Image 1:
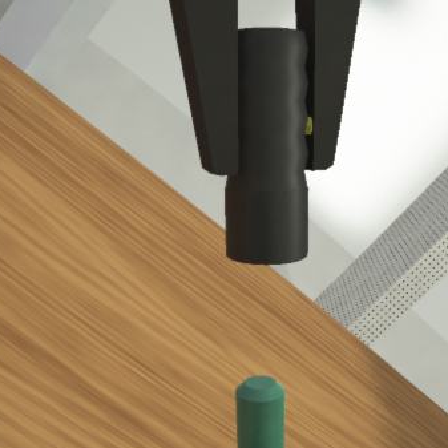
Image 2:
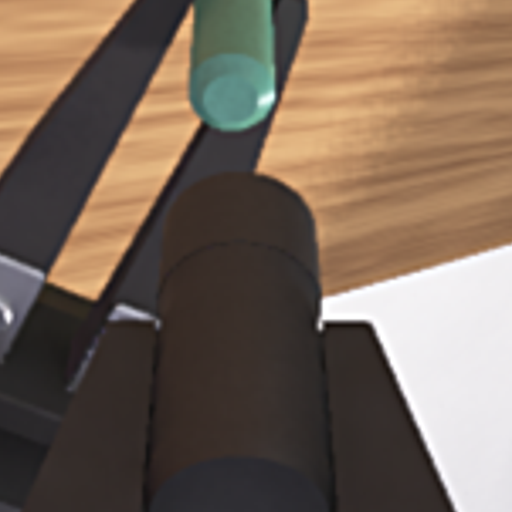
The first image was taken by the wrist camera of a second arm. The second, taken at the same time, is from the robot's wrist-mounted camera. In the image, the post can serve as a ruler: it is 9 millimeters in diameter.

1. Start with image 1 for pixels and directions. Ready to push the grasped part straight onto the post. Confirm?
Not yet. Move the grasped part 1 mm to the left and 1 mm away from the viewer. Then push it straight on.
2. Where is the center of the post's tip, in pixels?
[260, 382]
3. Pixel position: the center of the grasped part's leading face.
[267, 255]
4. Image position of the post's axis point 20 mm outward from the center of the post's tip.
[259, 274]
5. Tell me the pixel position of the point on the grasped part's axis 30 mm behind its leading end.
[265, 70]
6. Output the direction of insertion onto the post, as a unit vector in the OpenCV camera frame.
[0.01, 0.94, 0.33]
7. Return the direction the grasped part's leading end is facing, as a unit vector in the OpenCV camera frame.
[0.01, 0.94, 0.33]
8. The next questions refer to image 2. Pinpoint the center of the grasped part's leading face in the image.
[239, 234]
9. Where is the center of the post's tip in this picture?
[230, 99]
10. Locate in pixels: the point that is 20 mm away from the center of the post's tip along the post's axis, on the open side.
[229, 203]
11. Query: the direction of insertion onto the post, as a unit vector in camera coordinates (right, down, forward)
[-0.01, -0.35, 0.94]
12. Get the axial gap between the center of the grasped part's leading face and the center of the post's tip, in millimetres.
23 mm
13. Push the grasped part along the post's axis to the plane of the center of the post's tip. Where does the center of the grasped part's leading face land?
[240, 108]
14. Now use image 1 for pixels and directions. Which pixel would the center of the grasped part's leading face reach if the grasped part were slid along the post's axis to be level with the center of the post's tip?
[267, 383]
